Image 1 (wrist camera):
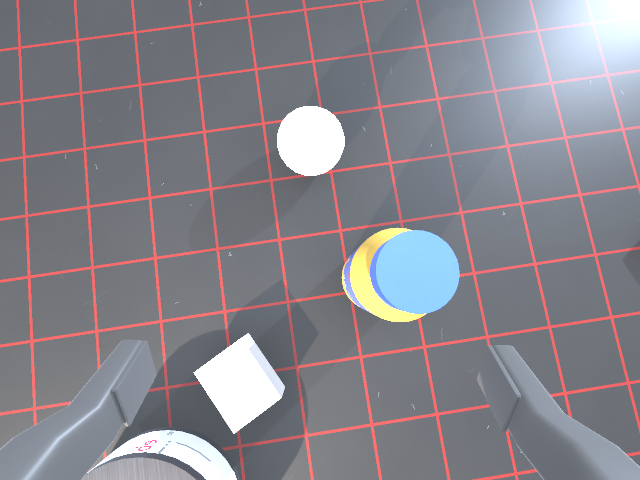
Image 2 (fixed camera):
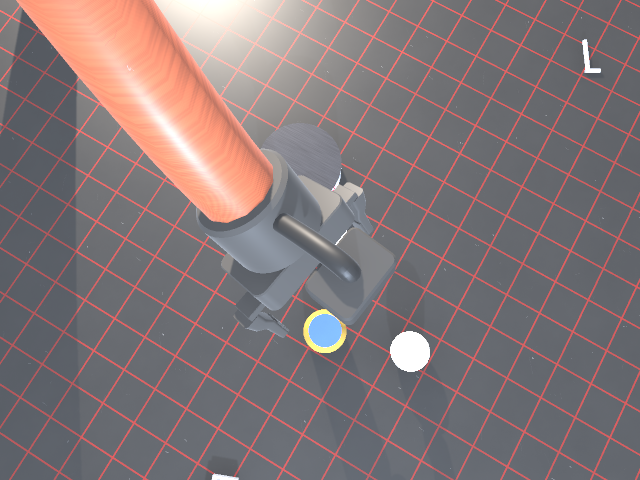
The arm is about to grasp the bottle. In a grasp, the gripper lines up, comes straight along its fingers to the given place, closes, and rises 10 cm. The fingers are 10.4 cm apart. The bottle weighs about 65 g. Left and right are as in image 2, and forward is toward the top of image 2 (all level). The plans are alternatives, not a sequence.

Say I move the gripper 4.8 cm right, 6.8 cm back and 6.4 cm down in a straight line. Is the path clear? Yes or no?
No

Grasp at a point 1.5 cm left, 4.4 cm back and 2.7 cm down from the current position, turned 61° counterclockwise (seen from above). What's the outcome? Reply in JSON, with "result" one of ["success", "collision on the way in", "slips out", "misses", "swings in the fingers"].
{"result": "slips out"}

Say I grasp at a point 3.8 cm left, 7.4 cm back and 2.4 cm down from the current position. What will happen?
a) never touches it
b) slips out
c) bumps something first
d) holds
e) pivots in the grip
c
